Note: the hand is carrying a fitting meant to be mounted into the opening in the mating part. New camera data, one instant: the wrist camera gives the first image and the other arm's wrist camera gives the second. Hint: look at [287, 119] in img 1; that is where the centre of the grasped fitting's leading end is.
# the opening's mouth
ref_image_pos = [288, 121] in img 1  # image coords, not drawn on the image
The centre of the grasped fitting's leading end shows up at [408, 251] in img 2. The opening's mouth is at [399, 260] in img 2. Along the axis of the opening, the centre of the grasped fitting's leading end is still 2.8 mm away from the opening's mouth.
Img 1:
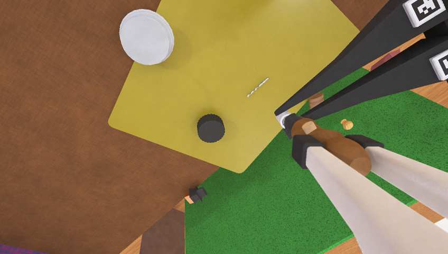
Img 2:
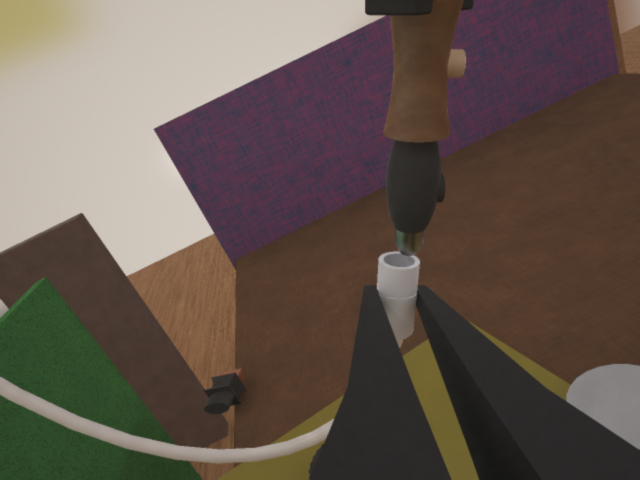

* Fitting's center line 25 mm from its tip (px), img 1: [298, 127]
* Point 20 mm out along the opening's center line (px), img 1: [293, 128]
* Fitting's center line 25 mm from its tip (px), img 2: [413, 171]
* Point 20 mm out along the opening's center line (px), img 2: [403, 195]
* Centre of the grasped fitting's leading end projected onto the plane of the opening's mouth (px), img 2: [407, 260]
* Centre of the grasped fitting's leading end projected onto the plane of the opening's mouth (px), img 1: [286, 119]
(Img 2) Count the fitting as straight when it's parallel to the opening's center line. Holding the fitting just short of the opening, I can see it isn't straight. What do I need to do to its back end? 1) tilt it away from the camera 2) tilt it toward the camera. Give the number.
1
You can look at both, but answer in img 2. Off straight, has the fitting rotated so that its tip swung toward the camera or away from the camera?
Away from the camera
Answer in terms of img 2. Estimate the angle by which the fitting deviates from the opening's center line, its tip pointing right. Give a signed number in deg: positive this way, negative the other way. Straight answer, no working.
1
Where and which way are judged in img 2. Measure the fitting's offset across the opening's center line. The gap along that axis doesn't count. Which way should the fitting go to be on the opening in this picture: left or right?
left
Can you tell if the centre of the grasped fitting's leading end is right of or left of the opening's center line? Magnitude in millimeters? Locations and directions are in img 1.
1.5 mm left
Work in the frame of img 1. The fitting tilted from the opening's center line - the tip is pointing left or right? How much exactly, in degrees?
6 degrees left
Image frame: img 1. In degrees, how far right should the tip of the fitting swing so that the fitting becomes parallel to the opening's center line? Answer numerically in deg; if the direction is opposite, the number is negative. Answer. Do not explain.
6
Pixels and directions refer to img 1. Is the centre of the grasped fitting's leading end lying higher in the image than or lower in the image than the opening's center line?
Higher
